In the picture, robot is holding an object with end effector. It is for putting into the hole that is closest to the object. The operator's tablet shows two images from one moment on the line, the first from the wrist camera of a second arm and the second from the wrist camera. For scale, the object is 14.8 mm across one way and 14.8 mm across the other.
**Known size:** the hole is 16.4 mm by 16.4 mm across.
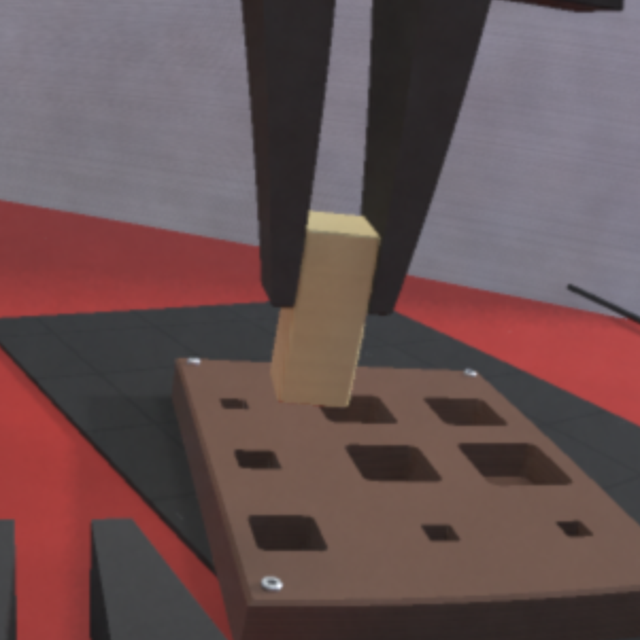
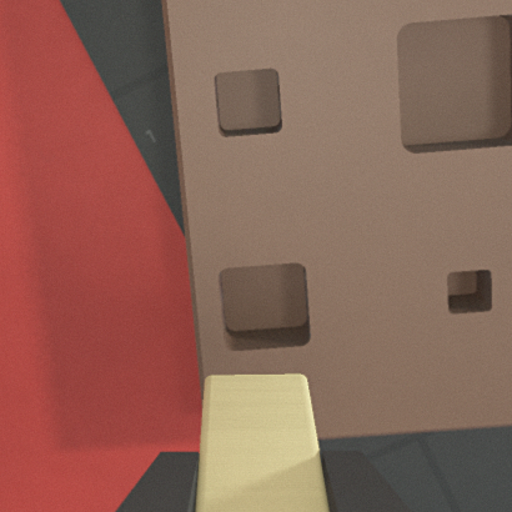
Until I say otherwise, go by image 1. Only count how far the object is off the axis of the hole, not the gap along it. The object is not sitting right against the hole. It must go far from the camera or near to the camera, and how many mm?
Far from the camera, by 5.2 mm.

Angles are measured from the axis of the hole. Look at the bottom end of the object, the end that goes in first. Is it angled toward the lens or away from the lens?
away

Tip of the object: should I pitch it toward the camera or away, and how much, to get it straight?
Toward, 4°

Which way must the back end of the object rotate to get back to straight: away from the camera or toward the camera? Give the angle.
Away from the camera, 4°

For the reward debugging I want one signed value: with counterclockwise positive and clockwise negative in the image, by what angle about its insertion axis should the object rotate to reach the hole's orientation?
4°

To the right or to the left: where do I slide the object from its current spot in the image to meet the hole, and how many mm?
To the right, 0.9 mm

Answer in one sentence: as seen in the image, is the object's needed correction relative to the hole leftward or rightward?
Its needed correction is rightward.

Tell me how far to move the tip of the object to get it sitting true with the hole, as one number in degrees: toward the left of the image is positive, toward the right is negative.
-2°

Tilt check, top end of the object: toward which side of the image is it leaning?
Right
